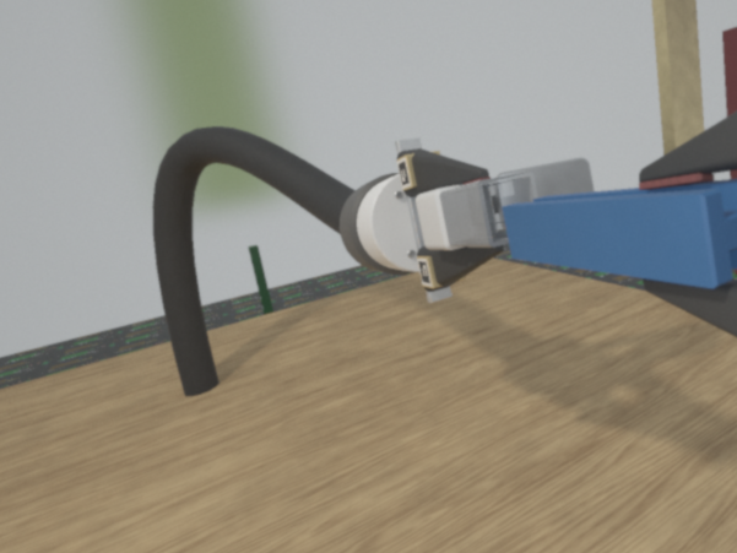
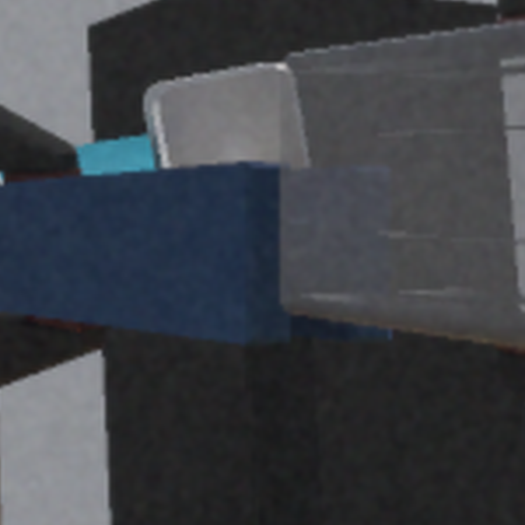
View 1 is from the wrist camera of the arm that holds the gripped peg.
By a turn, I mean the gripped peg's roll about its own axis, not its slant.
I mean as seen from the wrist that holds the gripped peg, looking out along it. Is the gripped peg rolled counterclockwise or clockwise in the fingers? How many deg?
counterclockwise, 12 degrees
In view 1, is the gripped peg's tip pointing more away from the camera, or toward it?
away
